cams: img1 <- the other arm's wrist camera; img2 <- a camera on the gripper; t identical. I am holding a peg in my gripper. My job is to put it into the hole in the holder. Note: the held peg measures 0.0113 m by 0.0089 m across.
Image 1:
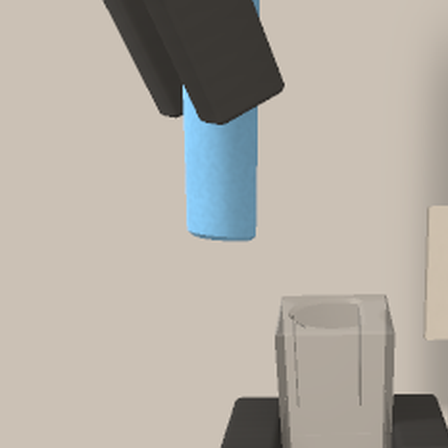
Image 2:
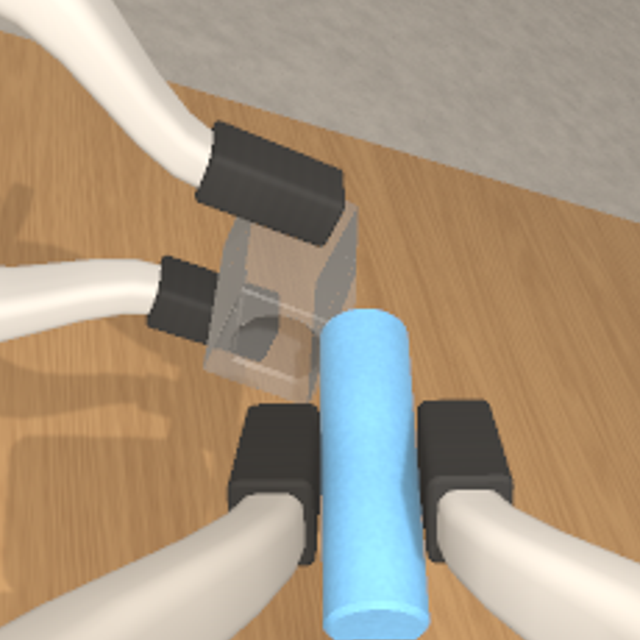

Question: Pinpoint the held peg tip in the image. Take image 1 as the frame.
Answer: [225, 235]
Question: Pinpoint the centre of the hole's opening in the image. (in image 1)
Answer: [334, 311]
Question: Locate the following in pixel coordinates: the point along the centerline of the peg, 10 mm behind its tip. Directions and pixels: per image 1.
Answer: [225, 162]
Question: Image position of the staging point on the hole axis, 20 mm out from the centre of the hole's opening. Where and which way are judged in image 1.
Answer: [331, 166]
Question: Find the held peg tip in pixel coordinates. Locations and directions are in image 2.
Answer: [363, 336]
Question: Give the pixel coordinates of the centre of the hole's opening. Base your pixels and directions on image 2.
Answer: [276, 352]
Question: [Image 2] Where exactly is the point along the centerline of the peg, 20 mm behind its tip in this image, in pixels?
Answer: [369, 464]
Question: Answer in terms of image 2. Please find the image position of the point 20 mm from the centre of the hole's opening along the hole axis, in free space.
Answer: [266, 455]
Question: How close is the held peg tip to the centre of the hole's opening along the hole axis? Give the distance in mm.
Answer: 9.9 mm
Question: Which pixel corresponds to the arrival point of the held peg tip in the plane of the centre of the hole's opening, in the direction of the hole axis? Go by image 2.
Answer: [364, 287]
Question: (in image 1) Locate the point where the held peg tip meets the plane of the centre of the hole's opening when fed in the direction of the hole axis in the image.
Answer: [232, 300]
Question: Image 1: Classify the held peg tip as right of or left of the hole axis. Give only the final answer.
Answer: Left
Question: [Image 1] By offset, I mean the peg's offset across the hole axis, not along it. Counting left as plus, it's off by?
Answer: 15.5 mm
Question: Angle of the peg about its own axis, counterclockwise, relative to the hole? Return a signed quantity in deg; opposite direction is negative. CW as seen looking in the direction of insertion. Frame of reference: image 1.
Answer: +24
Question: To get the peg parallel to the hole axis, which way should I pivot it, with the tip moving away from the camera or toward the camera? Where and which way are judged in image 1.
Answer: Away
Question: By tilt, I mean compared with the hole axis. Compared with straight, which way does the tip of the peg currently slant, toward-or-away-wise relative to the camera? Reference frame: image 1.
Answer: Toward the camera
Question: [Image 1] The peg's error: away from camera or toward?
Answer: Away from the camera.
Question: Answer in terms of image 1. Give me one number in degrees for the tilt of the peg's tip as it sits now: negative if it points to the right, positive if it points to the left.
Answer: +6°
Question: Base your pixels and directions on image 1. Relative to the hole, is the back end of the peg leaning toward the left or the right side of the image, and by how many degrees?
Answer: Toward the right side, 6 degrees
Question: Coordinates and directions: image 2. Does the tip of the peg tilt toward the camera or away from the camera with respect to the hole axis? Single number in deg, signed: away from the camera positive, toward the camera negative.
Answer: -7
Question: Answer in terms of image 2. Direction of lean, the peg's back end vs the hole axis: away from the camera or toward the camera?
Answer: Away
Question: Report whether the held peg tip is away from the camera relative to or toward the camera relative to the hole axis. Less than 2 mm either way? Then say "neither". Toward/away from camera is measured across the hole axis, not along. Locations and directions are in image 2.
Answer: Toward
